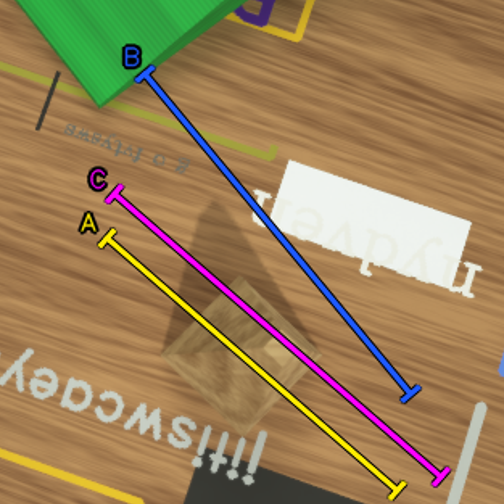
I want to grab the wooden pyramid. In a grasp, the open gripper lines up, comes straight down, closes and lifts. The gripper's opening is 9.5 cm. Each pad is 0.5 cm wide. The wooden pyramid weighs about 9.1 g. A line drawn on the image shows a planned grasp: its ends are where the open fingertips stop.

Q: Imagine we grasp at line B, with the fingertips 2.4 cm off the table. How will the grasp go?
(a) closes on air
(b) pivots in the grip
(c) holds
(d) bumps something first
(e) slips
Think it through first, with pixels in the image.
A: Open fingertips: (144, 73) and (410, 393)
Way in: clear.
Between the pads: nothing. They close 0.9 cm to the side of it.
Answer: a
